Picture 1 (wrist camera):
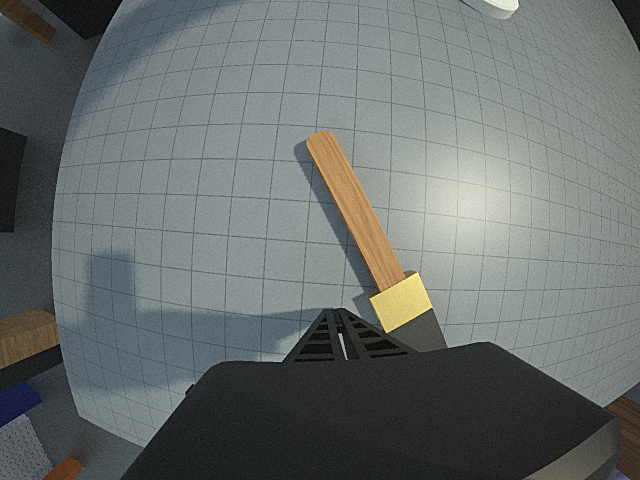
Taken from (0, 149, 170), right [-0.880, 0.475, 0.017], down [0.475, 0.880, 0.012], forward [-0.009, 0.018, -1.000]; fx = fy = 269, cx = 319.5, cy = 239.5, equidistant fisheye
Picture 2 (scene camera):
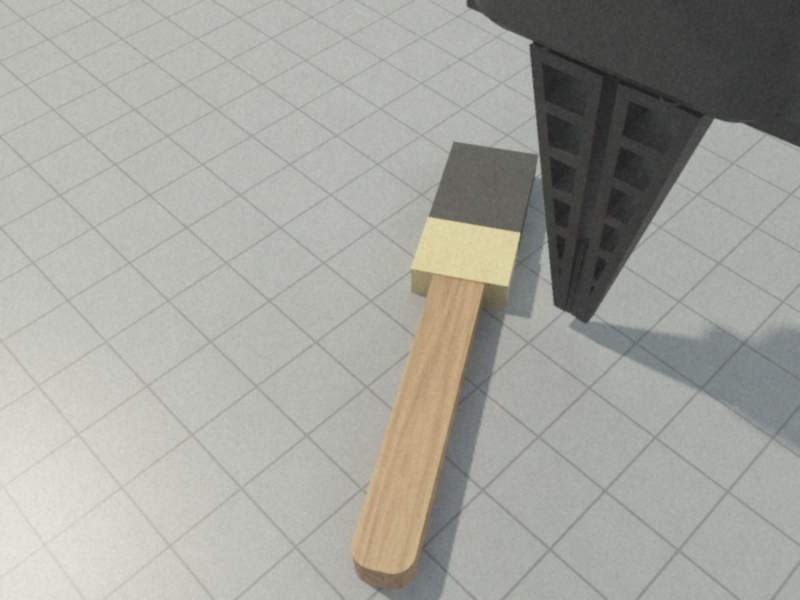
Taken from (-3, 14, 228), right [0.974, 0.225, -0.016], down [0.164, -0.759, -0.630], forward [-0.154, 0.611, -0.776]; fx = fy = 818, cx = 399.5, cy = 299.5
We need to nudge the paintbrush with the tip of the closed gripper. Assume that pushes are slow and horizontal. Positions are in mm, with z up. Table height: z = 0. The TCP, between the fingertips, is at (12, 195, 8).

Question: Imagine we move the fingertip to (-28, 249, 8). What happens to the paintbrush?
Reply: It slides, and turns counterclockwise by about 15° (seen from above).

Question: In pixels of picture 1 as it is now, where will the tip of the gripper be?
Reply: (423, 347)

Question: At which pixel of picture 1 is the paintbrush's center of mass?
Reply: (388, 277)

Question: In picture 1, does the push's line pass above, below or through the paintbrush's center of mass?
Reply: Below it
